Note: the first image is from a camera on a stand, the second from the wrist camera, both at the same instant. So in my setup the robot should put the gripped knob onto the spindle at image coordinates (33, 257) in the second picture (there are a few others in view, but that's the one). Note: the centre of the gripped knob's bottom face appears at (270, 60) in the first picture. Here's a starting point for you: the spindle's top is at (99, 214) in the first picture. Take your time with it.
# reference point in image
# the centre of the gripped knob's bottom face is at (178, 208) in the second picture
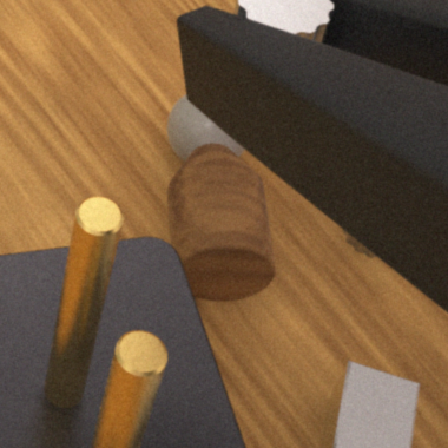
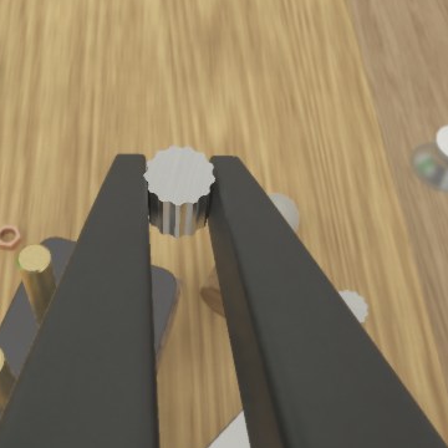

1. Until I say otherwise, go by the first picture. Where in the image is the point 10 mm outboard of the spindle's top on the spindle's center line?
(107, 179)
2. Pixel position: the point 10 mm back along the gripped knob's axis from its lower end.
(280, 21)
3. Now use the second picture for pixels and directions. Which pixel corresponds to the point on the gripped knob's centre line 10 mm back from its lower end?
(179, 187)
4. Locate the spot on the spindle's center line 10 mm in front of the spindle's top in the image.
(28, 239)
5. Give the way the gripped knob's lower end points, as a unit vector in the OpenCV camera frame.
[-0.04, 0.55, 0.83]
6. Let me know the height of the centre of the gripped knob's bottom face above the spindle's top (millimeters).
17.8
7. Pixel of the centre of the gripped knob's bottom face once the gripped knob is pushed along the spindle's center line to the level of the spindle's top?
(173, 242)
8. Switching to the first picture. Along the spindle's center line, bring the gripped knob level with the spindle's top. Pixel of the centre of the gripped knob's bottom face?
(249, 125)
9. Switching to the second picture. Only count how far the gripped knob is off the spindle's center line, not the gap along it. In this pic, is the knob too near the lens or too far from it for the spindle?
Too far
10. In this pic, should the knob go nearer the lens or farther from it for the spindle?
Nearer
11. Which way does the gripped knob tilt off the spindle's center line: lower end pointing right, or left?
right
